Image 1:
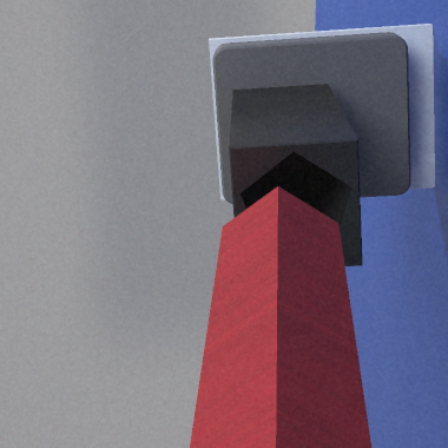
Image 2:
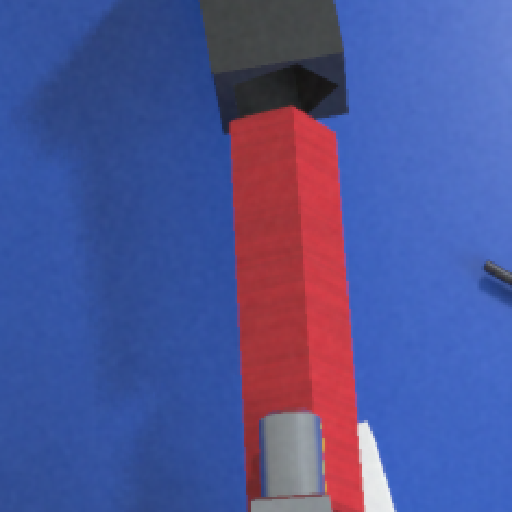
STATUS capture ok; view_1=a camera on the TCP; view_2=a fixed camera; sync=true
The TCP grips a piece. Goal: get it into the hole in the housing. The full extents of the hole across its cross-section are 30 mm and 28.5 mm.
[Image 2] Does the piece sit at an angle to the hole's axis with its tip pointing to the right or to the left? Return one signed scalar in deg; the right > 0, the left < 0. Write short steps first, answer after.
Tip at (278, 132)
50 mm back along its center line: (288, 298)
If it were straight, that would be at (309, 300)
The difference has a component of 19.8 px to the left
At about 3.91 px/mm, that's 19.8 / 3.91 = 5.1 mm
Its rear end leans asin(5.1 / 50) = 6° that way, so its tip points to the right
=> 6

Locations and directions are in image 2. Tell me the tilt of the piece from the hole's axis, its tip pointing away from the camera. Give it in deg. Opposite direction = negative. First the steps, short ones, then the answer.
If it were straight, the piece would be seen about 61° from end-on
It's seen about 58° from end-on
Its rear end leans 61 - 58 = 3° nearer to the camera, so its tip points further from the camera
=> 3

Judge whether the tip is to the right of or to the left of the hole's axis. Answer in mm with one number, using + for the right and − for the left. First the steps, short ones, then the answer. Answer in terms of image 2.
Tip at (278, 132), hole at (282, 94)
Gap along the axis ≈ 14.5 mm
Pushed straight in, it lands at (270, 87)
Its miss has a component of 10.9 px to the left
Scale that way ≈ 3.67 px/mm
Offset = 10.9 / 3.67 = 3.0 mm
=> -3.0

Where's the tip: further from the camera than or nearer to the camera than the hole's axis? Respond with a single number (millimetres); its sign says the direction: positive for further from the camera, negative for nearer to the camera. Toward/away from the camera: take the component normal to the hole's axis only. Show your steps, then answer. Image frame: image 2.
Image 2: tip at (278, 132), hole at (282, 94)
Image 1: tip at (280, 239), hole at (296, 207)
Let g be the gap along the axis, d the offset away from image 2's camera, and s the offset to the right in image 2
s ≈ -3.0 mm
In image 2 it looks 9.9 mm out along the axis: 0.86 g + 0.51 d = 9.9
In image 1 it looks -5.4 mm across the axis (right is positive): 1.0 d + 0.1 s = -5.4
Solving: g = 14.5 mm, d = -5.1 mm
=> -5.1
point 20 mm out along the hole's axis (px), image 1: (301, 234)
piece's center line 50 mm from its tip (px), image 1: (280, 358)
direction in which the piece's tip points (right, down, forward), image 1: [0.08, -0.32, 0.94]
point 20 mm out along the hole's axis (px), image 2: (294, 157)
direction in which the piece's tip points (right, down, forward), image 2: [-0.09, -0.87, 0.48]
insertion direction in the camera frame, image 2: [-0.19, -0.88, 0.43]
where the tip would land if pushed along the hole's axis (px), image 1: (278, 219)
